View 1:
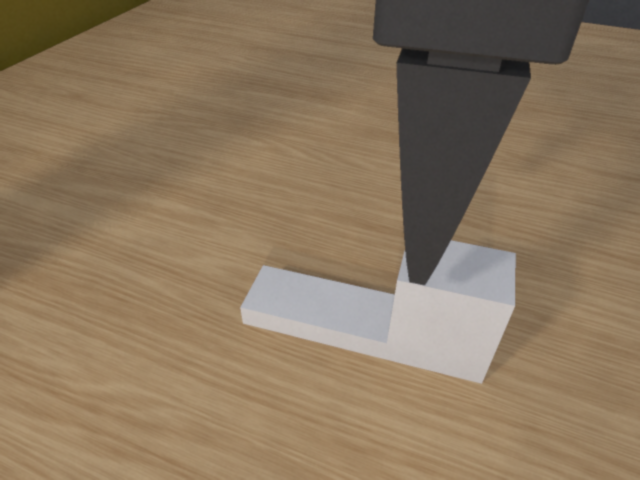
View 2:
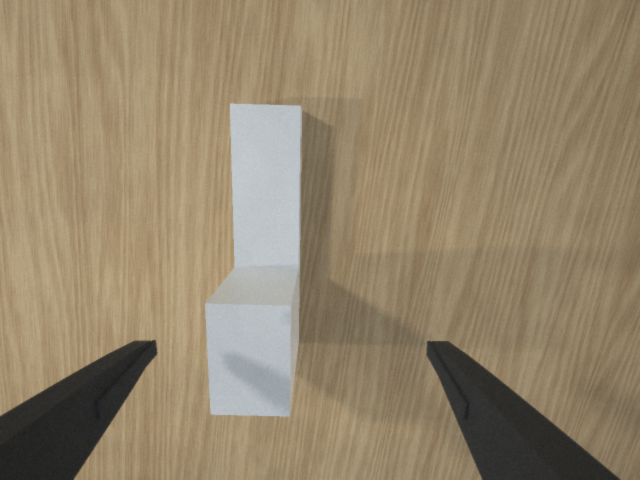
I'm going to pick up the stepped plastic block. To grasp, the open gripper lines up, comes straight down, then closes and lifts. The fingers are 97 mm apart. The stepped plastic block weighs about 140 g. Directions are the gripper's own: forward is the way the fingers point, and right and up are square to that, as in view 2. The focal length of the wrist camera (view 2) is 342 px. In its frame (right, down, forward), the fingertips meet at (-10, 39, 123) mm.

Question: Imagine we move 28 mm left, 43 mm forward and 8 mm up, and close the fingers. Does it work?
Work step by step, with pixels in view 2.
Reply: Open fingertips: (138, 284) and (342, 285)
Their height above the table: 40 mm
Way in: clear.
The fingers overlap it by 24 mm from their tips.
Width at the pads: 34 mm
Once gripped, the pads press on it head-on.
Weight: about 140 g
Center of mass: (263, 288), 8 mm horizontally from the middle of where it's gripped
The pads can hold that.
Answer: Yes.

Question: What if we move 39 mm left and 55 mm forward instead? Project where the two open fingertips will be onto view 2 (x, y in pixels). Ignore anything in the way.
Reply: (130, 290) and (318, 290)

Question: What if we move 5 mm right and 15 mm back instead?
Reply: (152, 370) and (456, 371)
